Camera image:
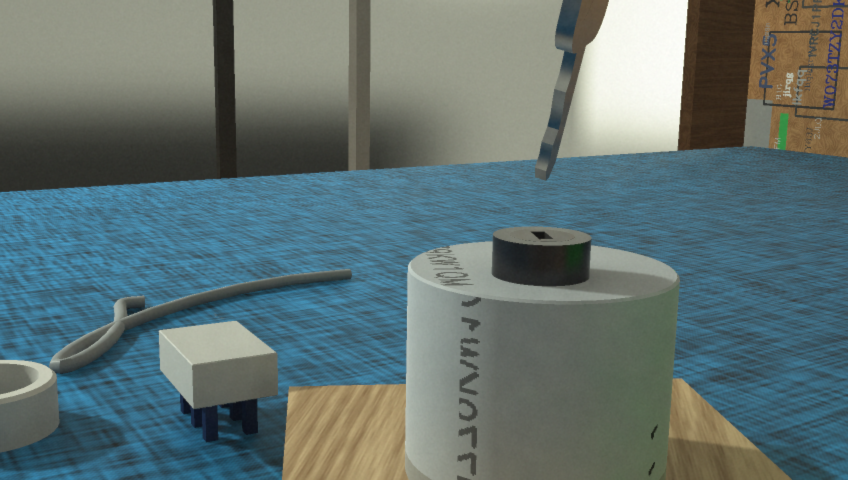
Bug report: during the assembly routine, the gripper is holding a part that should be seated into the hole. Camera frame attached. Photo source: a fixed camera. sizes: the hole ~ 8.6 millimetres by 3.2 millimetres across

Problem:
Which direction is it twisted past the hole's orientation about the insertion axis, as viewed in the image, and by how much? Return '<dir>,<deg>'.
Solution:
clockwise,28

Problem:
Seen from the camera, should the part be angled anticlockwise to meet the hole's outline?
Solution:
Yes

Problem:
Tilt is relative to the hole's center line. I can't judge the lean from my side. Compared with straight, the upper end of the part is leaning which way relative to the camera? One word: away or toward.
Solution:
toward

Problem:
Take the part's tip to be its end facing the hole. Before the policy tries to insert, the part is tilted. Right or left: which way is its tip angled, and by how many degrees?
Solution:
Left, 11 degrees

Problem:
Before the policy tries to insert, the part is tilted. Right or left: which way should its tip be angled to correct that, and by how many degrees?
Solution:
Right, 11 degrees

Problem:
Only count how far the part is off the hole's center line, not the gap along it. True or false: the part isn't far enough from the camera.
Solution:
False

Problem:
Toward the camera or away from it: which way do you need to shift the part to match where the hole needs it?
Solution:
Toward

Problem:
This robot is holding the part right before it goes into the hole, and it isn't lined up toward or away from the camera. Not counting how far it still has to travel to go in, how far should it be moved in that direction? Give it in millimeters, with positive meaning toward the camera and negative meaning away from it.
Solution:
+2.1 mm
